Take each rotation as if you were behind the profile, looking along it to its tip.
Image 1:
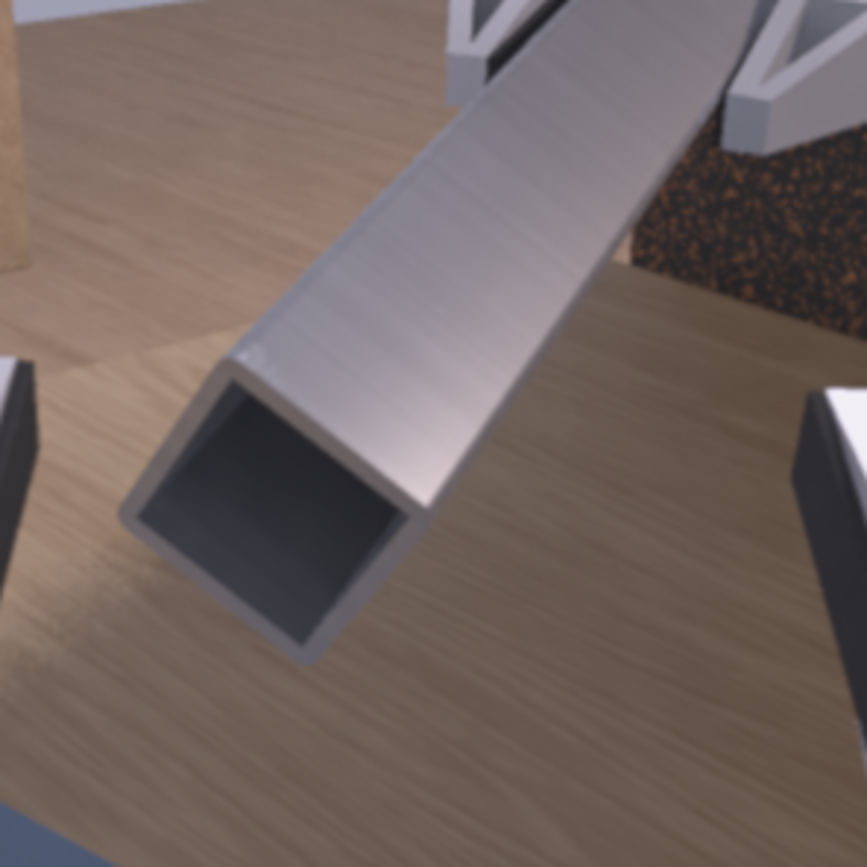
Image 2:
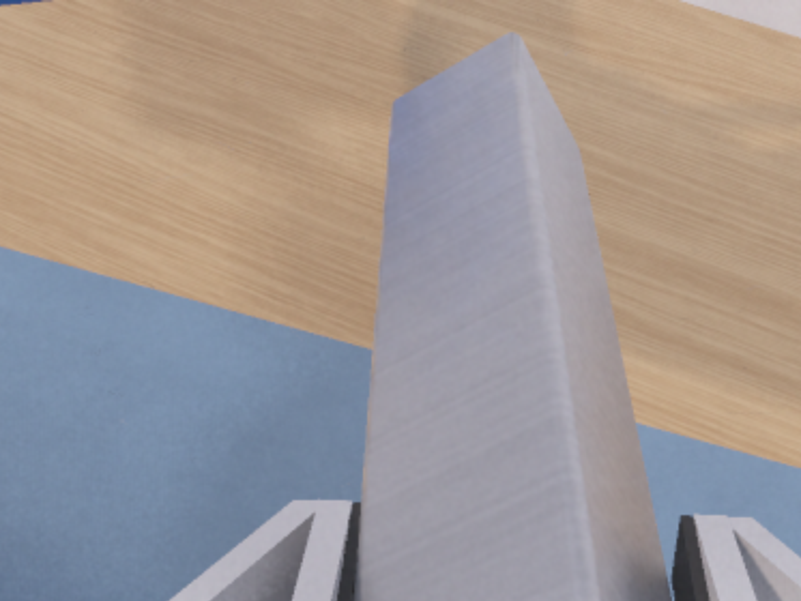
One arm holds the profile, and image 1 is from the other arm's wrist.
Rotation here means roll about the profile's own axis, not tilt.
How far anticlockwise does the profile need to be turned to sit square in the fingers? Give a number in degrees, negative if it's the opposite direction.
-31
